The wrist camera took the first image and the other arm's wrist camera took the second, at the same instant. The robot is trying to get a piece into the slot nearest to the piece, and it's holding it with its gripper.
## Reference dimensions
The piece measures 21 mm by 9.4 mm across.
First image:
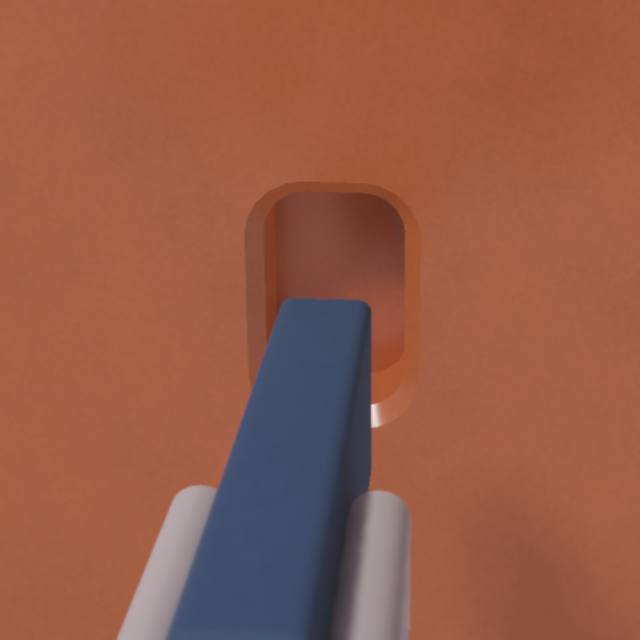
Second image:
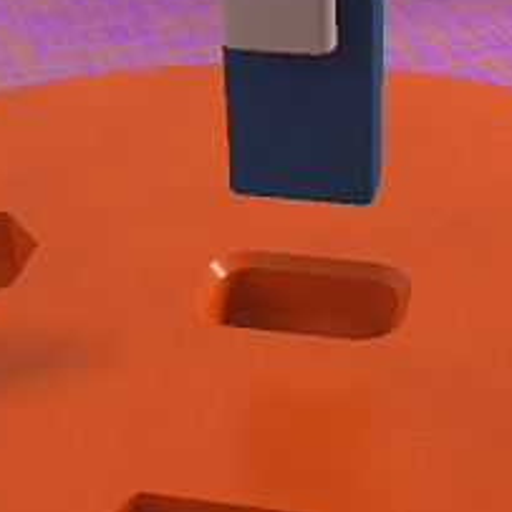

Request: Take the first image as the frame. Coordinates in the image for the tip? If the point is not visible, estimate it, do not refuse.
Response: (327, 387)

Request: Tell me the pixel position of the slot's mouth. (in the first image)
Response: (333, 308)

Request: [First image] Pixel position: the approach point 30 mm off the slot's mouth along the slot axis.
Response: (297, 450)

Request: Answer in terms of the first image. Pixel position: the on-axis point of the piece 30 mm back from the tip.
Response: (283, 585)

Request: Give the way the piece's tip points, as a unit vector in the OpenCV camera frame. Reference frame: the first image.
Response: [0.02, -0.27, 0.96]

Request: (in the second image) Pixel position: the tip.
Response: (306, 186)

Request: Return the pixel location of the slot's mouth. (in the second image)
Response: (303, 293)

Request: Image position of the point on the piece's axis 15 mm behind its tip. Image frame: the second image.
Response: (304, 92)

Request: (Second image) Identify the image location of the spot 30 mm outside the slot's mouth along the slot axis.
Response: (299, 119)

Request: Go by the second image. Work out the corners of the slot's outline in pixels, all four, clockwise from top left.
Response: (226, 254), (404, 272), (386, 335), (198, 315)

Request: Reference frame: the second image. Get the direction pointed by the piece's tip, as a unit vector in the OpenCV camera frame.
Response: [0.02, 0.81, 0.58]

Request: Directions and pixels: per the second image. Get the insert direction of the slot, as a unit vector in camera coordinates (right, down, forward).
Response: [0.02, 0.81, 0.58]

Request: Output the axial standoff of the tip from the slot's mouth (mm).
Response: 20.2 mm

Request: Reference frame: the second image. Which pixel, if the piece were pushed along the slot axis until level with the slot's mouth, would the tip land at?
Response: (308, 300)

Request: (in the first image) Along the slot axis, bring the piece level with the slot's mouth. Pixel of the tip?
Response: (347, 300)

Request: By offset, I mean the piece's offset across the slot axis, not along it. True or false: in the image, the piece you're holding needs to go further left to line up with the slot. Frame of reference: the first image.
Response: True

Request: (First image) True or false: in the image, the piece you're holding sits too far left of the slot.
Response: False

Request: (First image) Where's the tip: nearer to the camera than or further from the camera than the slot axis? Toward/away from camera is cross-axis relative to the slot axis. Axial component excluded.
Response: Nearer

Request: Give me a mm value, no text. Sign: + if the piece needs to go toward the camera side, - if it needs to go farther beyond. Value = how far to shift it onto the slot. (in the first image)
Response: -1.5

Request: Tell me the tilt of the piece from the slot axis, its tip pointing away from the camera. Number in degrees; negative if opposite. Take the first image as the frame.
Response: 0

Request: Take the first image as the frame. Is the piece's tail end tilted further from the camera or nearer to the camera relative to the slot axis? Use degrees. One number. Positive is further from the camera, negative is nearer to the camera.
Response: 0

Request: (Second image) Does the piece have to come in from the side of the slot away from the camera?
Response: No

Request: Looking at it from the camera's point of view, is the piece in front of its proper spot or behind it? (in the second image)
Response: front
